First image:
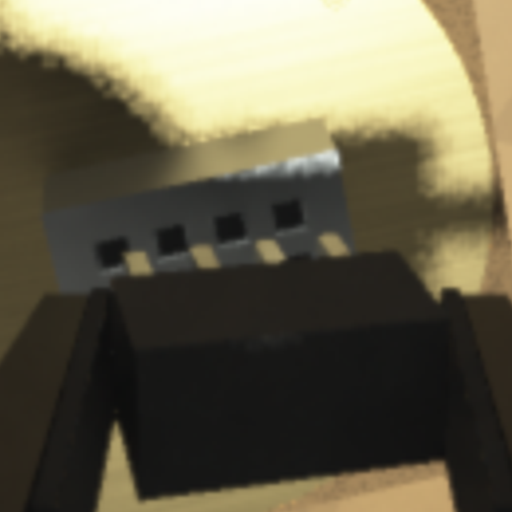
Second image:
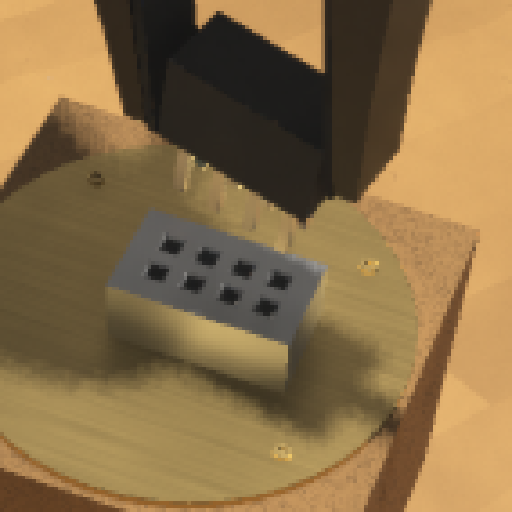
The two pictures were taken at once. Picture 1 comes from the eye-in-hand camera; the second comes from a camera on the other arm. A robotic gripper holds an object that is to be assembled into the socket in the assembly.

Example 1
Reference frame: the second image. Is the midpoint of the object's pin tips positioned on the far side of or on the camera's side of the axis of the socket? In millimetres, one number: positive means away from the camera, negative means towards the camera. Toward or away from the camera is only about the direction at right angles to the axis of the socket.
3.0
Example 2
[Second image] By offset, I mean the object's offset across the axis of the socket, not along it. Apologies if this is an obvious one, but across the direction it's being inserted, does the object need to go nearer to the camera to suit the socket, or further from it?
nearer
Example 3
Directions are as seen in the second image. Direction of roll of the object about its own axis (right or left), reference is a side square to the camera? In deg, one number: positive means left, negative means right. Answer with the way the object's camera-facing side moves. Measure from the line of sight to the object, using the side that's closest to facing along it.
22
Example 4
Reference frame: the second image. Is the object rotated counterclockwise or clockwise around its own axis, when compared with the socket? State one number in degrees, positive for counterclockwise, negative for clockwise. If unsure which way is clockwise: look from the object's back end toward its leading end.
-11
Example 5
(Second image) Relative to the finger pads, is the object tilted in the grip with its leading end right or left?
Left
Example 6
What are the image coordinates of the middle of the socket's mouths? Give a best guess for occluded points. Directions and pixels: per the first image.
(207, 263)
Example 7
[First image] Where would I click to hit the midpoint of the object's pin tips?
(232, 283)
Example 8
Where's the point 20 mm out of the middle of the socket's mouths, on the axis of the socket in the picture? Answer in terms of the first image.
(217, 329)
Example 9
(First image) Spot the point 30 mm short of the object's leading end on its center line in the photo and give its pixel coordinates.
(291, 399)
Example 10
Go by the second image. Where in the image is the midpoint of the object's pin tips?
(242, 204)
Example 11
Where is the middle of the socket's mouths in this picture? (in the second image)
(218, 275)
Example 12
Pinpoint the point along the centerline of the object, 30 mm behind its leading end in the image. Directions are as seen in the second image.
(268, 88)
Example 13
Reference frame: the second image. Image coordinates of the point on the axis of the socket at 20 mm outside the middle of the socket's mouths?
(221, 201)
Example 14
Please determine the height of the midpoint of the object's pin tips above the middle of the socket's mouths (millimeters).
16.7 mm
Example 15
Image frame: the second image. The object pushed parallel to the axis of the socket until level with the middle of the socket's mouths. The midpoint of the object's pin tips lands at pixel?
(238, 266)
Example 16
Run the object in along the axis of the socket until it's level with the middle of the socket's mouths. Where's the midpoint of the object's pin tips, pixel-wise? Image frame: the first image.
(222, 231)
